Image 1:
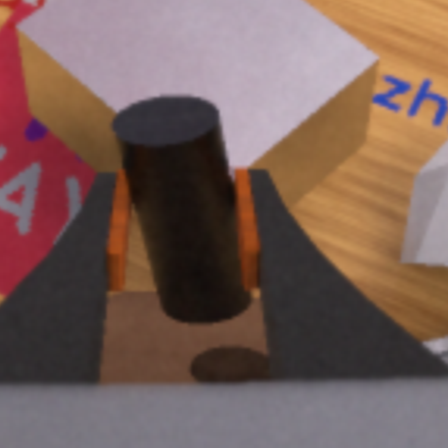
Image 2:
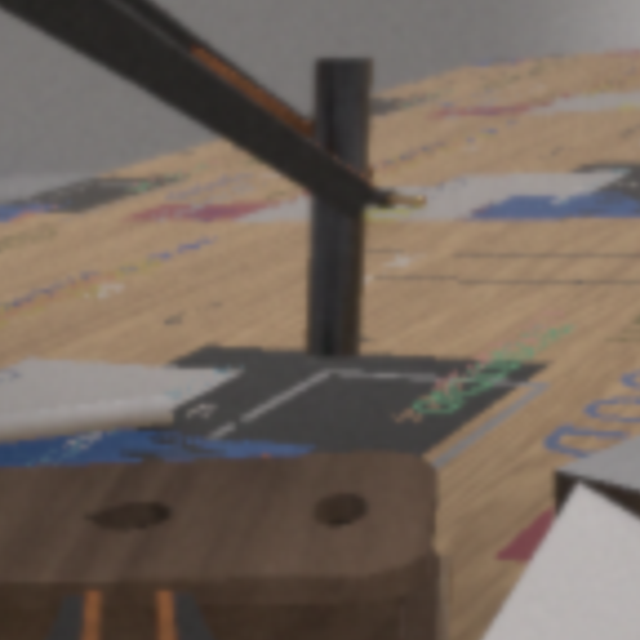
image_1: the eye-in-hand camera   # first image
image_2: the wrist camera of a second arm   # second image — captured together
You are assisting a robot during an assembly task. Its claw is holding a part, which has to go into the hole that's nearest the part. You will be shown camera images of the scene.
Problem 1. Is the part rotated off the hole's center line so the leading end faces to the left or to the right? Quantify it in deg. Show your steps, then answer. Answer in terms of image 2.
Leading end at [332, 352]
30 mm back along its center line: [341, 124]
If it were straight, that would be at [318, 126]
The difference has a component of 23.0 px to the right
At about 7.76 px/mm, that's 23.0 / 7.76 = 3.0 mm
Its top leans asin(3.0 / 30) = 6° that way, so its leading end points to the left
Final answer: 6 deg left

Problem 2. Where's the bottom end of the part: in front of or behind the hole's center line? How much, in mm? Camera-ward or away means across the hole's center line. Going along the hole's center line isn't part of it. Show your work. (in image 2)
Image 2: leading end at [332, 352], hole at [340, 509]
Image 1: leading end at [206, 300], hole at [233, 369]
Let g be the gap along the axis, d the offset away from image 2's camera, and s the offset to the right in image 2
s ≈ 0.3 mm
In image 2 it looks 21.6 mm out along the axis: 0.94 g + 0.35 d = 21.6
In image 1 it looks -4.2 mm across the axis (right is positive): -0.99 d - 0.11 s = -4.2
Solving: g = 21.4 mm, d = 4.2 mm
Final answer: 4.2 mm behind

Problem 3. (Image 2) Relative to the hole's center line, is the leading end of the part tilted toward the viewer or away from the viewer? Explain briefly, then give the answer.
If it were straight, the part would be seen about 76° from end-on
It's seen about 83° from end-on
Its top leans 83 - 76 = 7° away from the viewer, so its leading end points toward the viewer
Final answer: toward

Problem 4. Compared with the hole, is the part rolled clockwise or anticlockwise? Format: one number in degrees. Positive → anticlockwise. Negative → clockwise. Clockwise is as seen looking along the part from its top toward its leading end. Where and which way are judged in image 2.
4
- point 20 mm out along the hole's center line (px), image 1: [236, 306]
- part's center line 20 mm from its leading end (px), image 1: [186, 212]
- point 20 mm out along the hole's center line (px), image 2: [331, 371]
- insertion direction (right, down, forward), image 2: [0.12, 0.92, 0.38]
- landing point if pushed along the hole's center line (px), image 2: [341, 498]
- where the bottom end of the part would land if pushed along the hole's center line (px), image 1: [205, 368]
